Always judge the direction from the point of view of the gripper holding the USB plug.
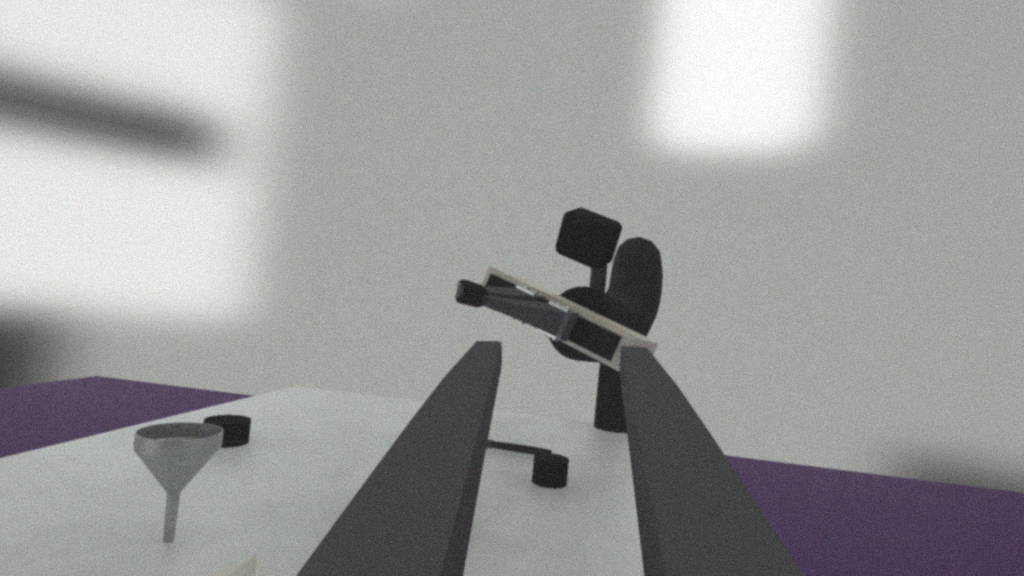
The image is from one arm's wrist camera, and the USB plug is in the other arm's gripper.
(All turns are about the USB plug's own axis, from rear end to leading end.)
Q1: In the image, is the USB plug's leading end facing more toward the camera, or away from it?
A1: toward
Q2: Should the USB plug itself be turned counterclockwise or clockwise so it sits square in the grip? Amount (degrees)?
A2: 19 degrees counterclockwise
